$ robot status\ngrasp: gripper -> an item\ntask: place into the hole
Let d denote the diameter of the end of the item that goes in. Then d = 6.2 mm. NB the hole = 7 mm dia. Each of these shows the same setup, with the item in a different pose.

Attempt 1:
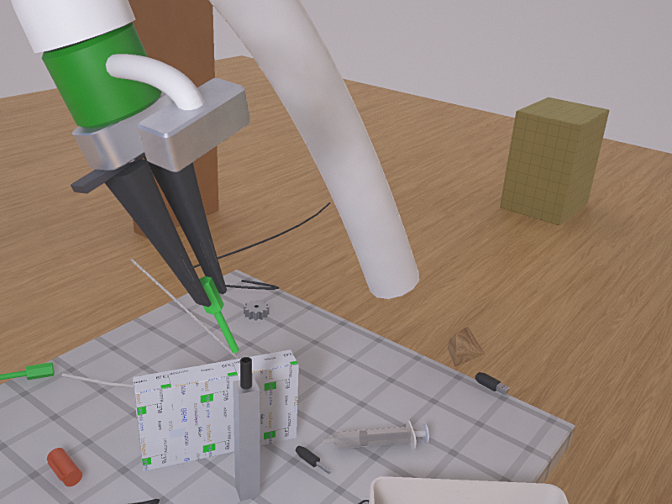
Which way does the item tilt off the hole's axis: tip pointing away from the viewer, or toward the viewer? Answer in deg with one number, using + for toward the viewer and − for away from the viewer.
-1
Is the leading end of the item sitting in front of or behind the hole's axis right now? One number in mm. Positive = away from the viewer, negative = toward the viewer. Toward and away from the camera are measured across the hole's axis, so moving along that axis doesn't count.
+6.9
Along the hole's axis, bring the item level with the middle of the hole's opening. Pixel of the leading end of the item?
(235, 355)
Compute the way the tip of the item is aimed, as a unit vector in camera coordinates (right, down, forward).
[0.29, 0.82, 0.49]

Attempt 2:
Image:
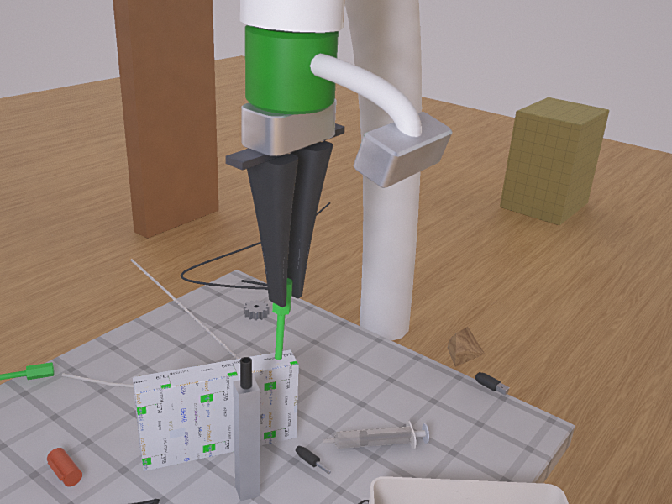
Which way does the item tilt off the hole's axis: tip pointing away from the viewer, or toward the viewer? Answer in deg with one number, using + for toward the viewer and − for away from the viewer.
+3
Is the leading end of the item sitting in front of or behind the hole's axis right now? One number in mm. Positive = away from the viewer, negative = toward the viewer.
+2.1
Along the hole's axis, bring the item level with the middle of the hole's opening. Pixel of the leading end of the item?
(278, 358)
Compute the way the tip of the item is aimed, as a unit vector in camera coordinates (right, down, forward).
[-0.09, 0.91, 0.41]

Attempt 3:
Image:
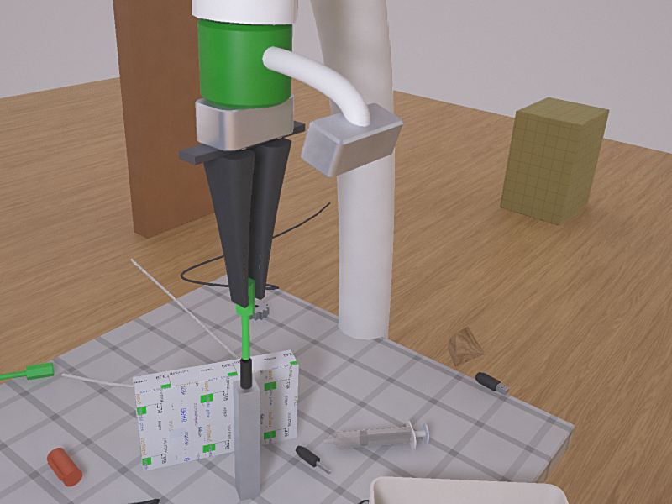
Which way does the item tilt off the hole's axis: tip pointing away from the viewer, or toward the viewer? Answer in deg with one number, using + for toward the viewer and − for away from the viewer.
0
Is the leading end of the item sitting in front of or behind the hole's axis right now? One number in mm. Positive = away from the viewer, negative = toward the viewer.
0.0
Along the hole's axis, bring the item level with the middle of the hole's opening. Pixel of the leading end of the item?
(246, 360)
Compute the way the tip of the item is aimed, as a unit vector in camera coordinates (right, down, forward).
[-0.05, 0.89, 0.45]

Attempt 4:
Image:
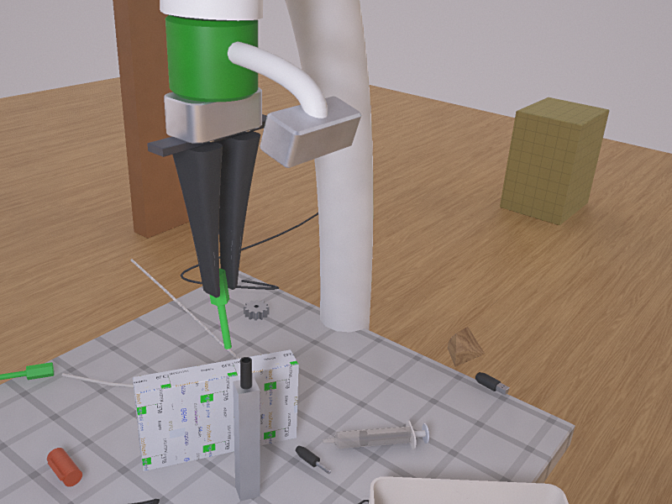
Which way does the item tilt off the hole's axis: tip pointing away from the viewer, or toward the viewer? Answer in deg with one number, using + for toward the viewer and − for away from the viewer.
+2
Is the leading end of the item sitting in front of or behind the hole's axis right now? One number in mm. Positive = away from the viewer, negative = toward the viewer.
+16.4
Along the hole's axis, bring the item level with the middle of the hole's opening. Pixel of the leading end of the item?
(228, 349)
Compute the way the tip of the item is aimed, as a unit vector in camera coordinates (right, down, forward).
[0.07, 0.90, 0.44]
